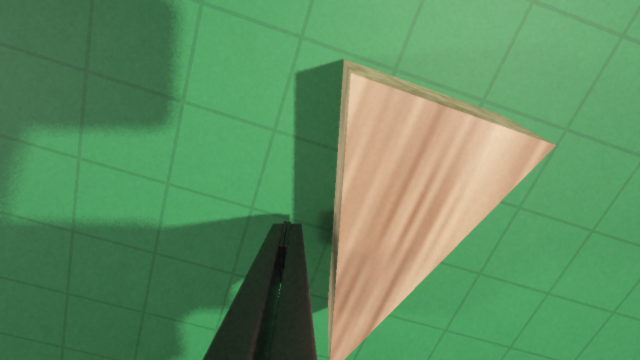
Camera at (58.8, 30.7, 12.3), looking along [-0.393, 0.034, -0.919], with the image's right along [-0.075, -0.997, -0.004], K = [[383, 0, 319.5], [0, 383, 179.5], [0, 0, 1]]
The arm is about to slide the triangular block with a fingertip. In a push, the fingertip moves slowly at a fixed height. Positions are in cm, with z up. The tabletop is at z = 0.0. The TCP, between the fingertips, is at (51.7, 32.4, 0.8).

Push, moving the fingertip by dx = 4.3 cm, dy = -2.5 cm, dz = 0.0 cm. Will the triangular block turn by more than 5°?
Yes.

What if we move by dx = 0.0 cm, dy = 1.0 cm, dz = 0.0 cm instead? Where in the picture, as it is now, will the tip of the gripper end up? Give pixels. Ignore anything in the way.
(258, 240)
